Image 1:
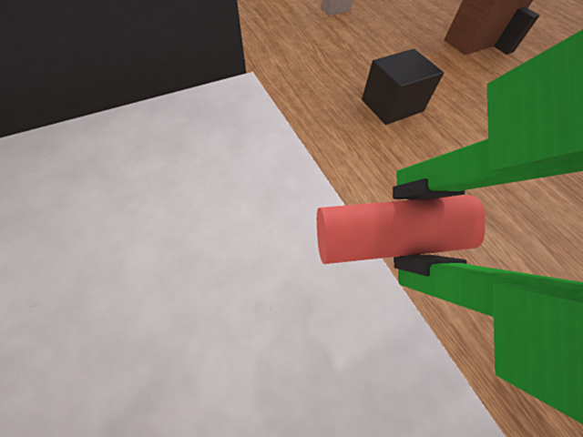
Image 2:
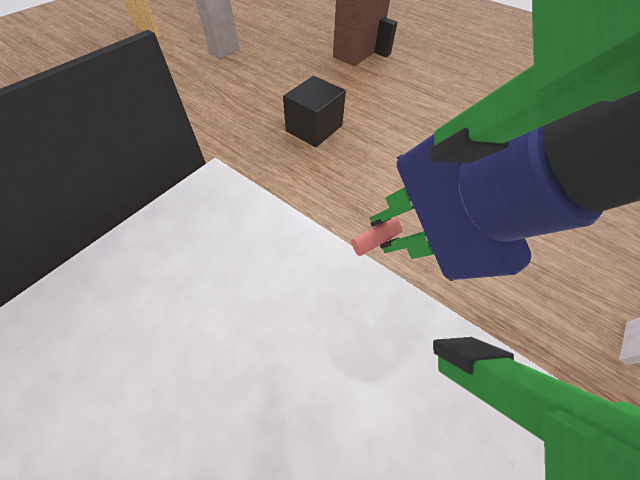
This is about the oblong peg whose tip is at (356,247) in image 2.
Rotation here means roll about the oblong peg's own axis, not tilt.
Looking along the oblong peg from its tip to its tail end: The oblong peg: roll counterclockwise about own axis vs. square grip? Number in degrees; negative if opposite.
-9
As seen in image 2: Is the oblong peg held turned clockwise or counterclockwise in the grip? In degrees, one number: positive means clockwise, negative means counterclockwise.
9
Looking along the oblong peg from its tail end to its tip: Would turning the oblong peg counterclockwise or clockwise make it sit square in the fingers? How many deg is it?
9° clockwise
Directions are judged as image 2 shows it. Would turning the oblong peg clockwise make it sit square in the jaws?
No
